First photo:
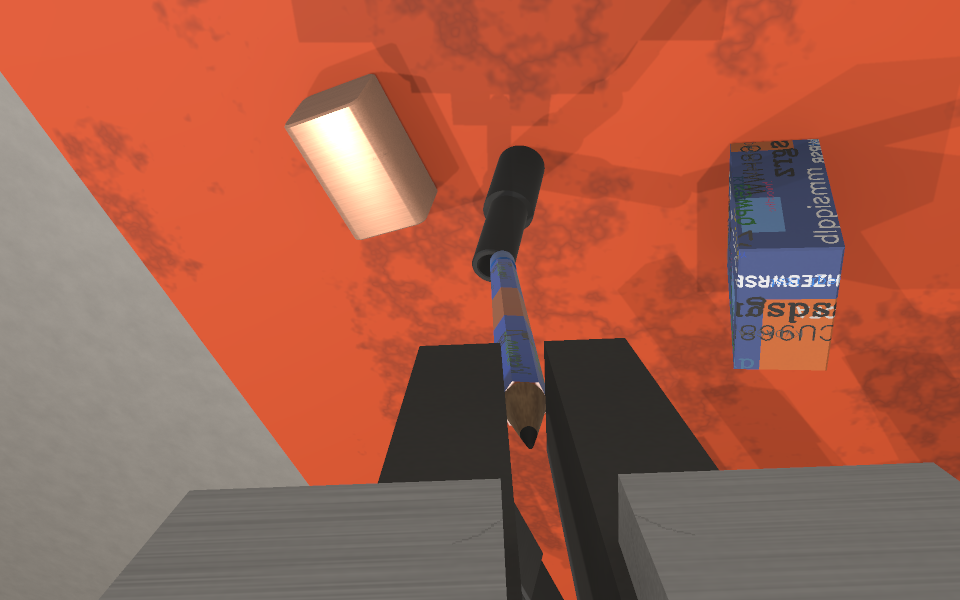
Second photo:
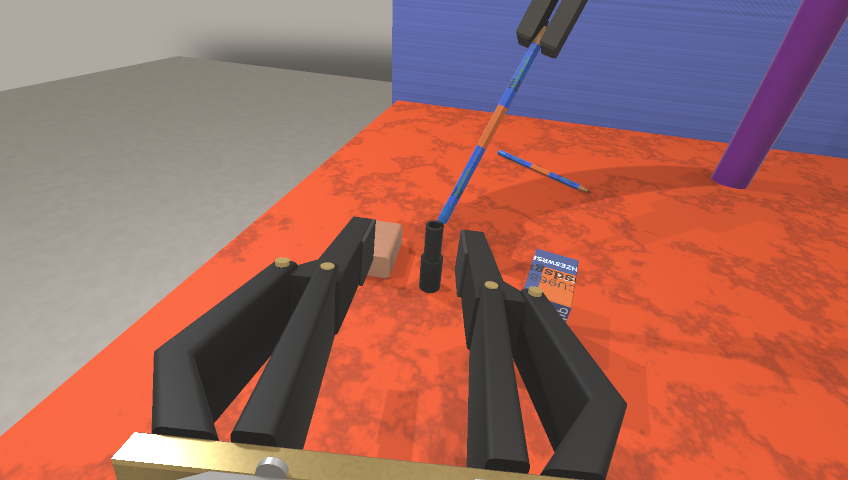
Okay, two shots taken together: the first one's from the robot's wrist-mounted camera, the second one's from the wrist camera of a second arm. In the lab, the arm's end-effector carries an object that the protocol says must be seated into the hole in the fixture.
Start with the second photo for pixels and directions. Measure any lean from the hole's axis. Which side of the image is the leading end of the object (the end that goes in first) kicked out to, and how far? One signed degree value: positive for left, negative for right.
22.4°
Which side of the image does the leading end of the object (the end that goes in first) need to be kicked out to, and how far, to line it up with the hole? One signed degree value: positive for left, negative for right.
-22.4°
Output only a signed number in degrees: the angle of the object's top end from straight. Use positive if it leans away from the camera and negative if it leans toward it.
23.0
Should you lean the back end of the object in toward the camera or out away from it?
toward
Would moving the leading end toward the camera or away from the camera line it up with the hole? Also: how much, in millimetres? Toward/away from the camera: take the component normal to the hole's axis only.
toward, 1.5 mm
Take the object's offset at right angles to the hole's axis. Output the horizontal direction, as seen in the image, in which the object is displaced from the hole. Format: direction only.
right
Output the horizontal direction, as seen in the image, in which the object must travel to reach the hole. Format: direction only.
left
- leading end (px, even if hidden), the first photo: (502, 262)
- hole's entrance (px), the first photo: (492, 267)
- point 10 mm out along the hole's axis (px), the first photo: (486, 288)
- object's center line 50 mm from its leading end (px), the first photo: (507, 294)
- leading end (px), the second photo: (441, 222)
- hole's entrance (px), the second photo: (434, 224)
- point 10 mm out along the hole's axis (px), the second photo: (435, 212)
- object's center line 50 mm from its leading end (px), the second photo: (475, 158)
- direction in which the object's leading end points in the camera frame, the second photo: [-0.46, 0.87, 0.20]
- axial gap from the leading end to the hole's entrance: 1.6 mm
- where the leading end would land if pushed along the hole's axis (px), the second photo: (441, 224)
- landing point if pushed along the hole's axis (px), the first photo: (503, 259)
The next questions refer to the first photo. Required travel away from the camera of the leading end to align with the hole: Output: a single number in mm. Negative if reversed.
4.1
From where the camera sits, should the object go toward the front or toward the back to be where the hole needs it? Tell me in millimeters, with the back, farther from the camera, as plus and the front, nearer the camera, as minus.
+4.1 mm
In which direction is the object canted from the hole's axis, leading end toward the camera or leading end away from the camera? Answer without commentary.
away
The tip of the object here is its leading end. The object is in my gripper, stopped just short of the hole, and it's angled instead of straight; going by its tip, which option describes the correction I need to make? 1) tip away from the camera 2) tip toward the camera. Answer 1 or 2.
2
